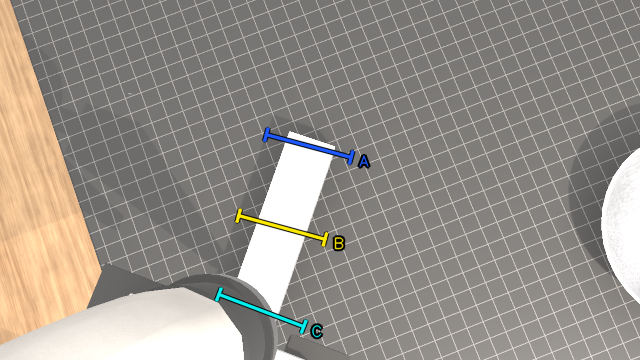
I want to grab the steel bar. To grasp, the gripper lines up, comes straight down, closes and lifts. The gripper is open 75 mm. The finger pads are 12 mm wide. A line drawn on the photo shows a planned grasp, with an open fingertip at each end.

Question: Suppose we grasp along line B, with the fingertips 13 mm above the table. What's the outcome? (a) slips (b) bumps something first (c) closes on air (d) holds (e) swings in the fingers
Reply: d

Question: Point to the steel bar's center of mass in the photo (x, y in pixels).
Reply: [282, 228]
